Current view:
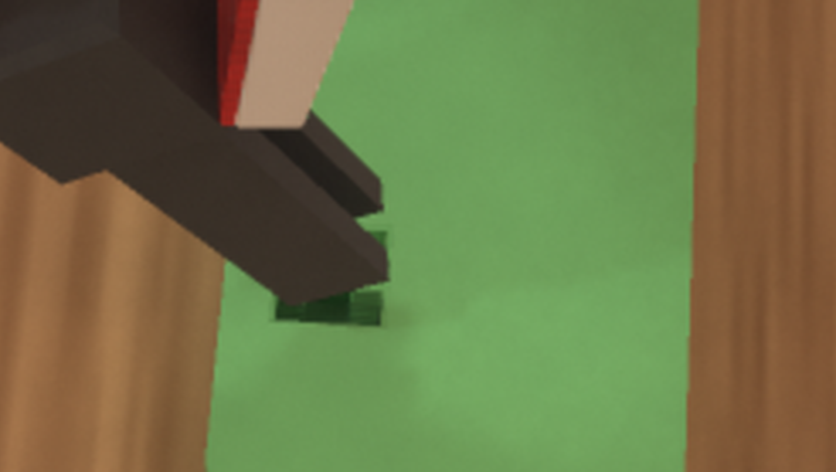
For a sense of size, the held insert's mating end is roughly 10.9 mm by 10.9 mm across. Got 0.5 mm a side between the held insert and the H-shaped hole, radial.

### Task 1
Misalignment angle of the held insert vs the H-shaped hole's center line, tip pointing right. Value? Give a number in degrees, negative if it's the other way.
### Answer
+24

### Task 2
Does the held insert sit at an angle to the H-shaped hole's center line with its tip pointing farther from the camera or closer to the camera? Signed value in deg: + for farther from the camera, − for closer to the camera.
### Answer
+11

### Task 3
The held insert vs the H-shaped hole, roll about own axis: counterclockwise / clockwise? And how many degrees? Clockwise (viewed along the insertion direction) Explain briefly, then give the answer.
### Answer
Across its tip, its midline runs from (295, 257) to (381, 234)
Matched to the H-shaped hole, that would run from (295, 251) to (381, 240)
So it's rolled about 8° counterclockwise
So: 8° counterclockwise

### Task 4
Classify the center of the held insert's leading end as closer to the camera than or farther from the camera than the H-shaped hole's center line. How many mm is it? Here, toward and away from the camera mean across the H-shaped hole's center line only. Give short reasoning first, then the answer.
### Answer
Tip at (337, 246), H-shaped hole at (331, 273)
Gap along the axis ≈ 17.1 mm
Pushed straight in, it lands at (327, 320)
Its miss has a component of 47.1 px closer to the camera
Scale that way ≈ 8.05 px/mm
Offset = 47.1 / 8.05 = 5.9 mm
So: 5.9 mm closer
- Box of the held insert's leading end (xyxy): [293, 194, 383, 297]
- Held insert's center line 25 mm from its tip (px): (236, 158)
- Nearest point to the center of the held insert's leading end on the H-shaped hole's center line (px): (341, 195)
